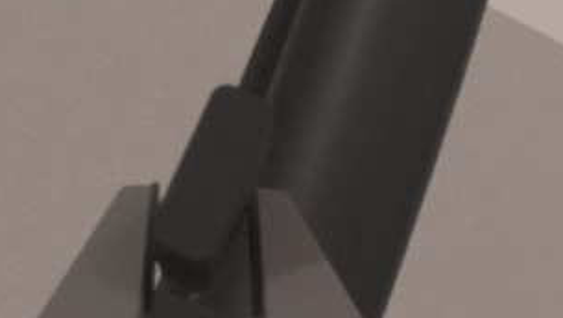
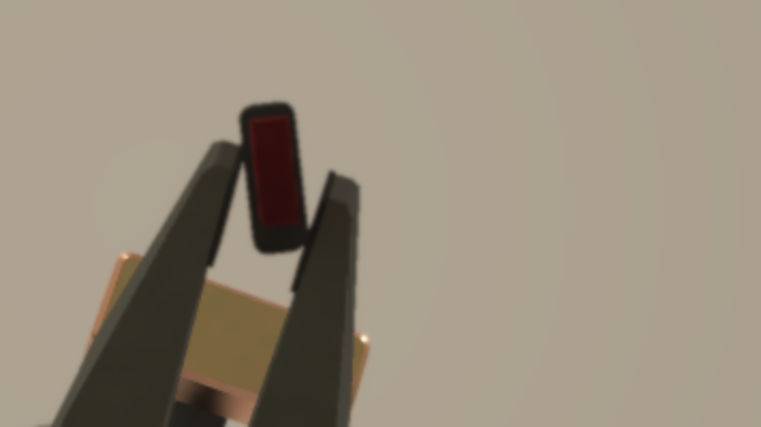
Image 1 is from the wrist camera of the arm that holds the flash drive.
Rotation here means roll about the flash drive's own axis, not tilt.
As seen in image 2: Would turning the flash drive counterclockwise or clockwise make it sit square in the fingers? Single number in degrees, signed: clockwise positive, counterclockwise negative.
23.3
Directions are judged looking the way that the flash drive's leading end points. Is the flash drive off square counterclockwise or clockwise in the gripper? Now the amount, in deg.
Clockwise, 23.3 deg
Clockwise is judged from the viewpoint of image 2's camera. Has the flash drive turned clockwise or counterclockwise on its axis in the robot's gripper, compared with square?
Counterclockwise
